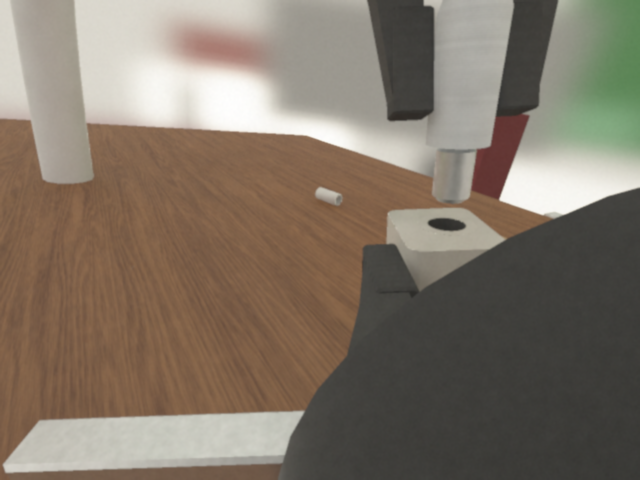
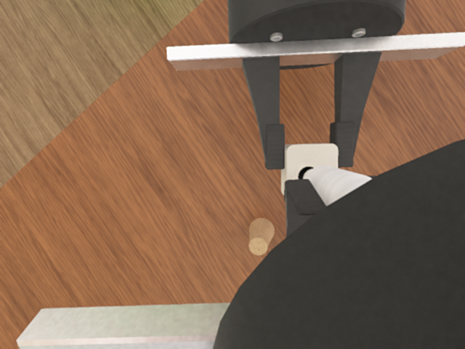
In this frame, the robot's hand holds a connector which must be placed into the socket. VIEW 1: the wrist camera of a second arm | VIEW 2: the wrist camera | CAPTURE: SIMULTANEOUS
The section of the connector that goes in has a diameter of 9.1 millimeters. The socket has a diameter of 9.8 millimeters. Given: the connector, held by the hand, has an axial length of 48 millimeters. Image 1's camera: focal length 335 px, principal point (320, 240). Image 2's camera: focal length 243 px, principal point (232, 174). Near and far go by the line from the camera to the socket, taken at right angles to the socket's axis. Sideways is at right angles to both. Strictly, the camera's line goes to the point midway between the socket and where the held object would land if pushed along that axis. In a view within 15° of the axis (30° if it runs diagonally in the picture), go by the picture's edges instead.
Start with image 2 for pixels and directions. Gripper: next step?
It's lined up and straight, so push it straight in.
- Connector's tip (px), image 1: (449, 199)
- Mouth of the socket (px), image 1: (446, 224)
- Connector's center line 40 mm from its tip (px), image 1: (473, 16)
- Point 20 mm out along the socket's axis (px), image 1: (456, 147)
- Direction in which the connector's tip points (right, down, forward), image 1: [0.04, 0.91, 0.41]
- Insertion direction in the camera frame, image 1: [0.04, 0.91, 0.41]
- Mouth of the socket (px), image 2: (308, 176)
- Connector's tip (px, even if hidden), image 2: (312, 178)
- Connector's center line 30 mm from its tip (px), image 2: (339, 192)
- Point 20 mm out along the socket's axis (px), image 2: (322, 183)
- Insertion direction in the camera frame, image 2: [0.03, -0.13, 0.99]
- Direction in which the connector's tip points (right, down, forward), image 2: [0.03, -0.13, 0.99]
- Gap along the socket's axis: 6.8 mm
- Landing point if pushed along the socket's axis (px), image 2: (308, 176)
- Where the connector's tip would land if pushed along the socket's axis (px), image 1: (446, 224)
